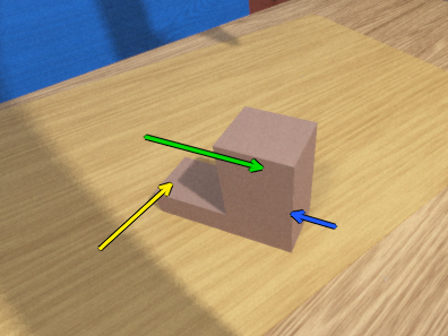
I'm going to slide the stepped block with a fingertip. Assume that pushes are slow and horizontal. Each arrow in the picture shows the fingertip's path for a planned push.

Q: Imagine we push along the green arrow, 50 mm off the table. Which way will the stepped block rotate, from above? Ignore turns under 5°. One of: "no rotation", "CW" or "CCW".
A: CCW
